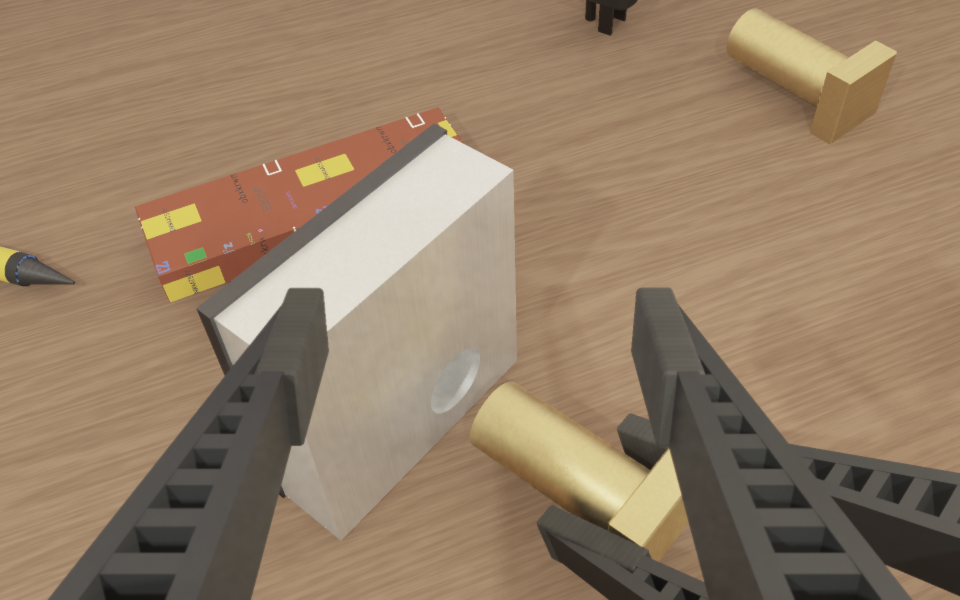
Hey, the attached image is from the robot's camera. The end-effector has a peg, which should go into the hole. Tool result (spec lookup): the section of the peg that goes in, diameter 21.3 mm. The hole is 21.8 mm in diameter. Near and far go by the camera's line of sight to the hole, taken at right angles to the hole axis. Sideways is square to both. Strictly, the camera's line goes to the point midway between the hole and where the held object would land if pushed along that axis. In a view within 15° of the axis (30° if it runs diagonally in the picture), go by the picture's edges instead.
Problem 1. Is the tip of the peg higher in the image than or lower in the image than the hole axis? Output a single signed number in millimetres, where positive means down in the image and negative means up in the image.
1.7
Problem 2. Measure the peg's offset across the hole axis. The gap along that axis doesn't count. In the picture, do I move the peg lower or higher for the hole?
Move it higher in the picture.
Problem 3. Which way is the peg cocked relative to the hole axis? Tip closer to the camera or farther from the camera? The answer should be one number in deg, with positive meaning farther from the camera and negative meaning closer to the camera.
0
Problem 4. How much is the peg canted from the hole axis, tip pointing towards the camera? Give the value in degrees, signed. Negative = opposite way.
0
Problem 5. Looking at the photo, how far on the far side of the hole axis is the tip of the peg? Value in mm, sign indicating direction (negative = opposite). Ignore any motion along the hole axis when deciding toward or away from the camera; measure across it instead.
1.0
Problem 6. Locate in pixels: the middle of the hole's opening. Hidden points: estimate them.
(456, 381)
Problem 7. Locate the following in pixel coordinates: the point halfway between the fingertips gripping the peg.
(591, 483)
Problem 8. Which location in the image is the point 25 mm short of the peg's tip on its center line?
(565, 461)
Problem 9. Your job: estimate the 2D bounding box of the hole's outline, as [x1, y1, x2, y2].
[431, 348, 479, 413]
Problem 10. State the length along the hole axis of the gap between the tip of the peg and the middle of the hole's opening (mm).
15.0
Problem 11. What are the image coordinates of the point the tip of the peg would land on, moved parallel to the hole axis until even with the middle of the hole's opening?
(453, 387)
